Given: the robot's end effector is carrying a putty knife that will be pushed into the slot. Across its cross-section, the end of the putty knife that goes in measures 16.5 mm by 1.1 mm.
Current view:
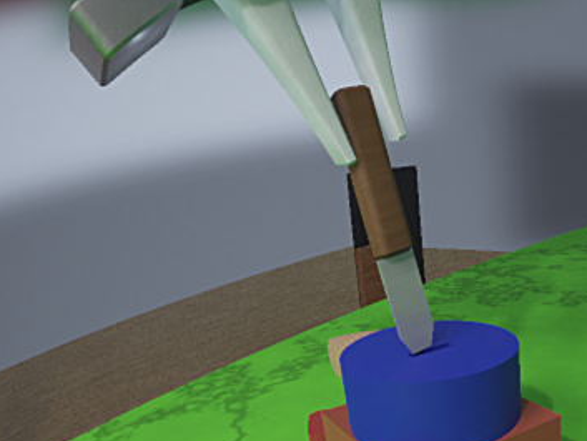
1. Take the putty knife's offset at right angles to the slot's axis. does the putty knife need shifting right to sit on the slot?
yes

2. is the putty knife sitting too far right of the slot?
no

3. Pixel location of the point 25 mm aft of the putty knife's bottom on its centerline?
(405, 290)

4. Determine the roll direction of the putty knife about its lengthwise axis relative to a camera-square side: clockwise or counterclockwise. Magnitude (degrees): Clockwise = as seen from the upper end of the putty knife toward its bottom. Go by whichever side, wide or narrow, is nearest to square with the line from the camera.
Counterclockwise, 31.4°

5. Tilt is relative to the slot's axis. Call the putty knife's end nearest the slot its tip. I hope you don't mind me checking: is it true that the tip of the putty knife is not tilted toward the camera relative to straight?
No

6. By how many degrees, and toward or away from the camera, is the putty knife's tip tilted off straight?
3.2 degrees, toward the camera.

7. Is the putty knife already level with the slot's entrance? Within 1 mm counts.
Yes

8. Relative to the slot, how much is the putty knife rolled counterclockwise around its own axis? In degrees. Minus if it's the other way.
5.0

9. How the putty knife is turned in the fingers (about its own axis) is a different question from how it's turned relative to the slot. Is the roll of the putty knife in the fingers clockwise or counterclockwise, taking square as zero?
Counterclockwise

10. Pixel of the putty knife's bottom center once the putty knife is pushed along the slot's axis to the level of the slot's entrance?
(422, 350)

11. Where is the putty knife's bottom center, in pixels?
(422, 349)

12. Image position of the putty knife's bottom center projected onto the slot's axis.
(430, 348)

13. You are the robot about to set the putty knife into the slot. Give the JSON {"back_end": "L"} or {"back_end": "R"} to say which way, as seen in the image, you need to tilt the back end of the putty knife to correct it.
{"back_end": "R"}

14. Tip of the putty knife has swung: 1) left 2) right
2
